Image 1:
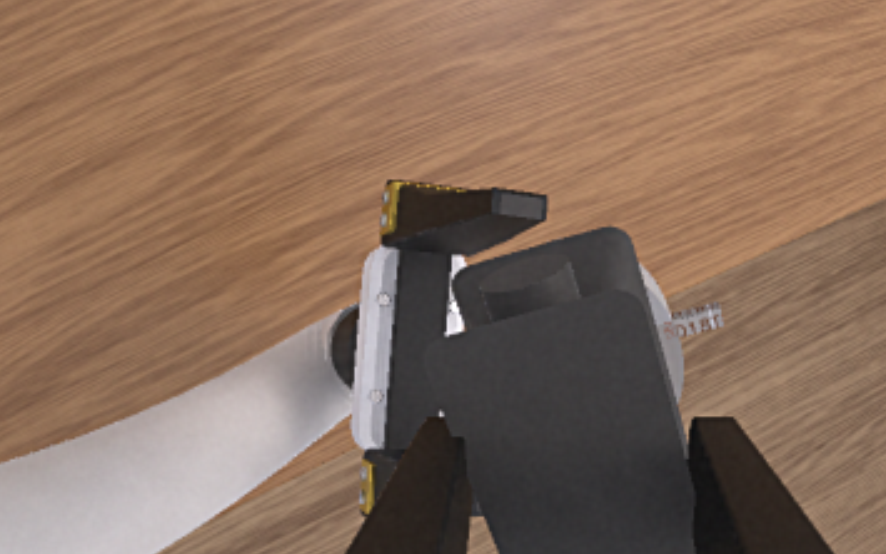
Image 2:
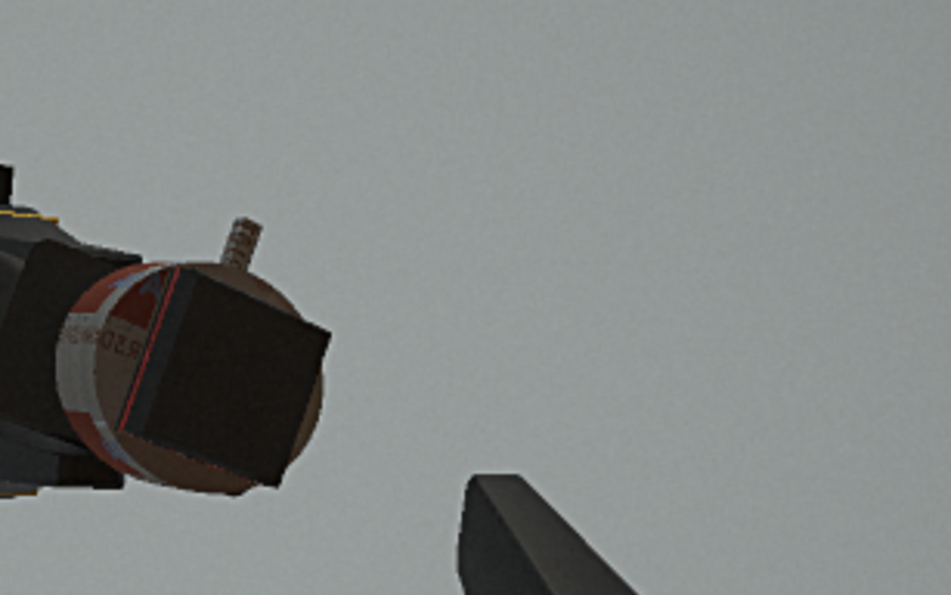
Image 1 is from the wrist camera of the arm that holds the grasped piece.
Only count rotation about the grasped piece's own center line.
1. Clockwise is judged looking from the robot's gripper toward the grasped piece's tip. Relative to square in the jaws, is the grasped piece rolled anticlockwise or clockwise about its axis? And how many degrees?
Anticlockwise, 17°

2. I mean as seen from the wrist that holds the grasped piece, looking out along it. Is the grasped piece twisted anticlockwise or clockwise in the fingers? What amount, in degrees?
Anticlockwise, 17°

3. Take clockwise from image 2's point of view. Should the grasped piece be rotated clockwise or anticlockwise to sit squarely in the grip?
Anticlockwise

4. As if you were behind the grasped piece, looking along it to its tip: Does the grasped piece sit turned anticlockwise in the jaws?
Yes
